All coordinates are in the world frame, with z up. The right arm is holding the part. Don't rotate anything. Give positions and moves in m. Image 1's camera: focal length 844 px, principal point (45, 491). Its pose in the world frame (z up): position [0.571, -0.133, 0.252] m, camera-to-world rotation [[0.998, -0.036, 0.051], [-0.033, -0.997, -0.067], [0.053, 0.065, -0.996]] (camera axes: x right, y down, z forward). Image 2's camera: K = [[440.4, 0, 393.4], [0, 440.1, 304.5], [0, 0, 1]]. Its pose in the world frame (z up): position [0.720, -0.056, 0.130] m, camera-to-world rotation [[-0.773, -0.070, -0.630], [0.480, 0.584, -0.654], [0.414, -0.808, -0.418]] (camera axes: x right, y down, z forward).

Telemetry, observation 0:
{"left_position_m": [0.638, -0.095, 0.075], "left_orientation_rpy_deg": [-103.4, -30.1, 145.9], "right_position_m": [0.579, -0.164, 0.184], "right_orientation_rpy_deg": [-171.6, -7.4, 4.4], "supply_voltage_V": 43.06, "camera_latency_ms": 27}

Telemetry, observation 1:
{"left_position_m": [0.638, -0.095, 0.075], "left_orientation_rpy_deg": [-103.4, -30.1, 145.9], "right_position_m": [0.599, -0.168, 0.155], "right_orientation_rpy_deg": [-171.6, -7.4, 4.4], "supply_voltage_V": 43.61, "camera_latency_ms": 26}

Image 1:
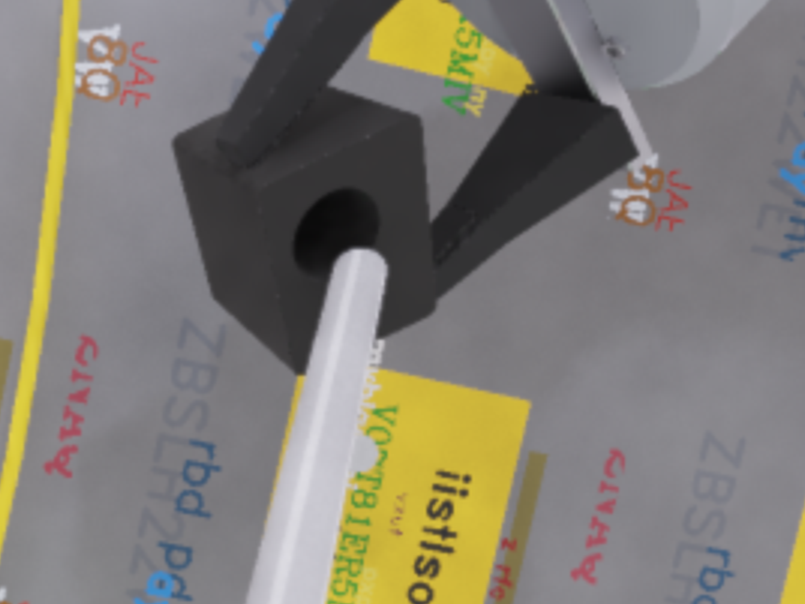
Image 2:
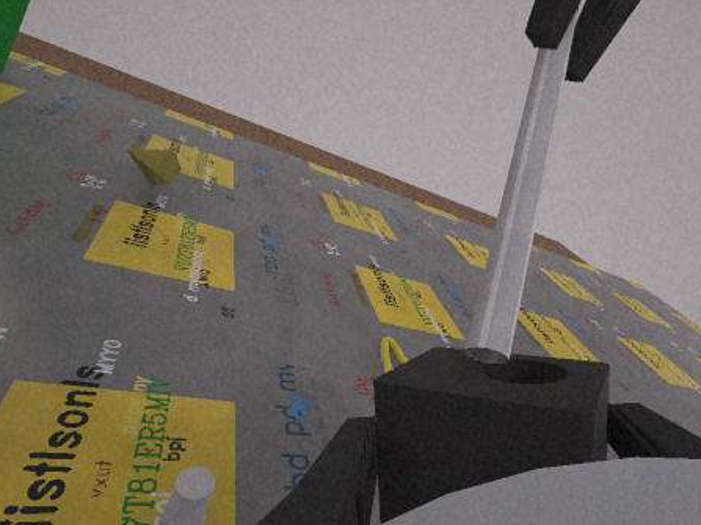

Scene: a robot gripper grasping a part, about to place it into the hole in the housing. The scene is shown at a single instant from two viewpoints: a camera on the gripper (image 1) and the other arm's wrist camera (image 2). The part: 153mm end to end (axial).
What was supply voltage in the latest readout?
43.61 V
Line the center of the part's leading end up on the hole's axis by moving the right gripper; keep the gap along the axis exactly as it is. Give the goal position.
[0.594, -0.163, 0.159]
